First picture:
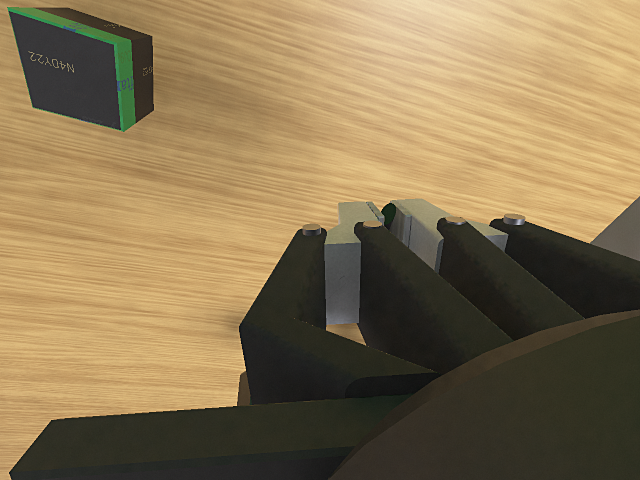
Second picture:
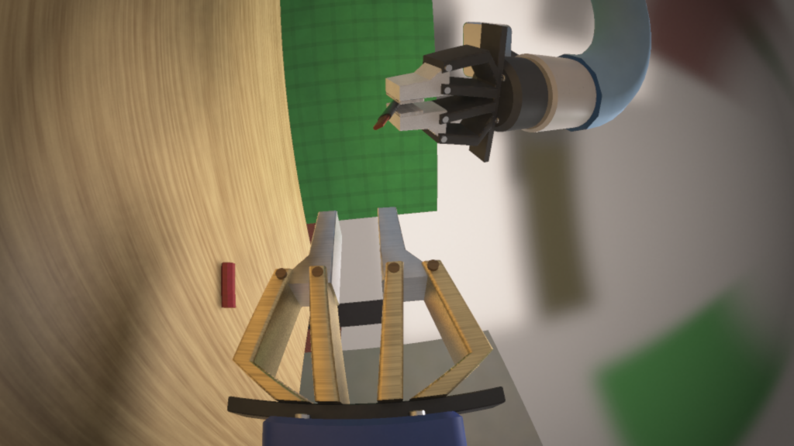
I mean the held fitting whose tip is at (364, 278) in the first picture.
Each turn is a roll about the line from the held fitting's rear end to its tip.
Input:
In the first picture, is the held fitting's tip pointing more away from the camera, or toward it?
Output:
away

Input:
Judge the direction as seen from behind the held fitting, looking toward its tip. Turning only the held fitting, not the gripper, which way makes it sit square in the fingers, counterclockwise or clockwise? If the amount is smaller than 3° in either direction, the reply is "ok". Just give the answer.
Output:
counterclockwise

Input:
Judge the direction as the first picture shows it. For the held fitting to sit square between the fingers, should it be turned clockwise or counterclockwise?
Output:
counterclockwise
